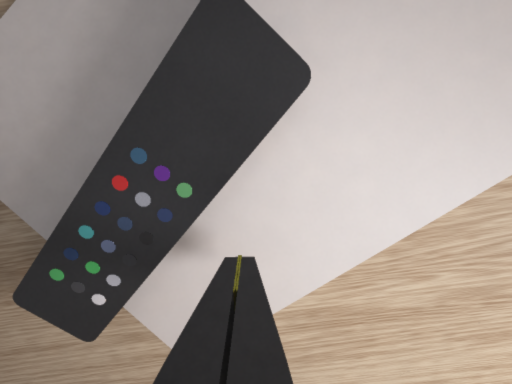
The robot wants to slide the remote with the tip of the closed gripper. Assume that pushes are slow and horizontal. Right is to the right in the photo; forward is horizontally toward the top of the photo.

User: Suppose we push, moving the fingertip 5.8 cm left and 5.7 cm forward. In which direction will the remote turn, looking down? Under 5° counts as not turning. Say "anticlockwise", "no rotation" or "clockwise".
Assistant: anticlockwise

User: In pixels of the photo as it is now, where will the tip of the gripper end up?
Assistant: (112, 162)

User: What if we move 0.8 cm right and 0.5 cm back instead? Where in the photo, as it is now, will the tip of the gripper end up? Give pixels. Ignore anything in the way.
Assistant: (255, 275)
